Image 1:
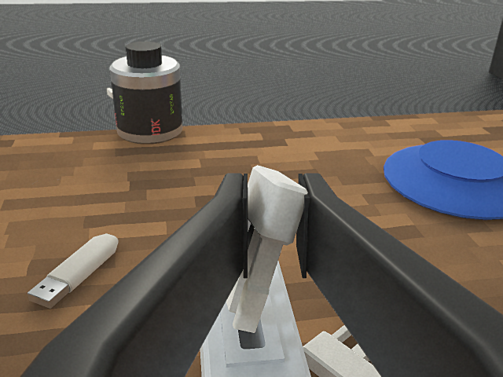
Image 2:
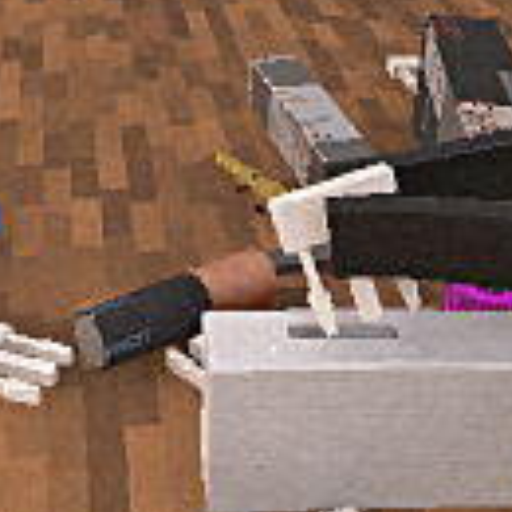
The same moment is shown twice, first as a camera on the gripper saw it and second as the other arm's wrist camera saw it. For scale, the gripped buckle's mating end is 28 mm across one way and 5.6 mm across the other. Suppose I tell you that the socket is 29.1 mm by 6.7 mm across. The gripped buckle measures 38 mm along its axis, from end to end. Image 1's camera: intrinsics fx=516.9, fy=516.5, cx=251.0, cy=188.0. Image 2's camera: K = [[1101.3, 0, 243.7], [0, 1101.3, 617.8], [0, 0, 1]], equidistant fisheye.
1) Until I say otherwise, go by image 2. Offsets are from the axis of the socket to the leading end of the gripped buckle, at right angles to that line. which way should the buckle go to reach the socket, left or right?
left
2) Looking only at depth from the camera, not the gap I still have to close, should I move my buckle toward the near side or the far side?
Toward the far side.
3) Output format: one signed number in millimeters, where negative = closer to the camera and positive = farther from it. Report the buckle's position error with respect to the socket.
-1.9
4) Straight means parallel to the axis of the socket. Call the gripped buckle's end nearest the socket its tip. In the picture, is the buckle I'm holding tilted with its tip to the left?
No
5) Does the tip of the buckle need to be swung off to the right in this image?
No.
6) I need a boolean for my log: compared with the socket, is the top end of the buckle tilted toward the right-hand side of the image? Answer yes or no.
no
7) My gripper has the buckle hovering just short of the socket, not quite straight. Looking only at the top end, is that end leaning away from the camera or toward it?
Away from the camera.
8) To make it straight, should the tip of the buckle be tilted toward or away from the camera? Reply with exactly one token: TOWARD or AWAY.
AWAY
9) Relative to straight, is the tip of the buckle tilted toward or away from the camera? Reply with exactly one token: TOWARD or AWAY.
TOWARD
